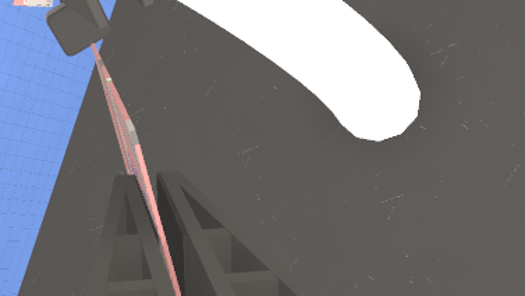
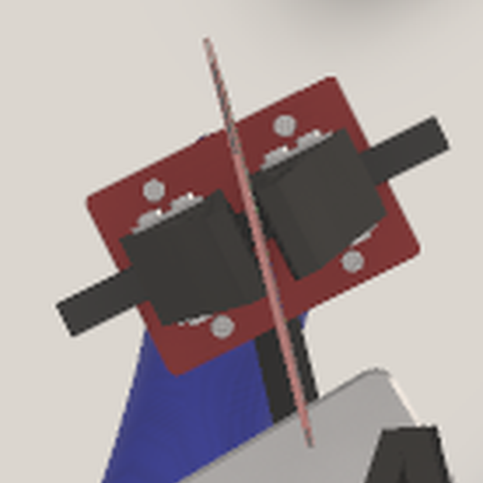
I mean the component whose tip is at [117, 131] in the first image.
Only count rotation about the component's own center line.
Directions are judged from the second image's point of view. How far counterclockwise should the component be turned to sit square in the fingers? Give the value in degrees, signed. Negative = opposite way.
12
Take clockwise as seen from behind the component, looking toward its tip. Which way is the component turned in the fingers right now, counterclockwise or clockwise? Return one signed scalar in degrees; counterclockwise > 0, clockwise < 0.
12
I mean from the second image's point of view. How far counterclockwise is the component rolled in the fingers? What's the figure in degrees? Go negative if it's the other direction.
-12
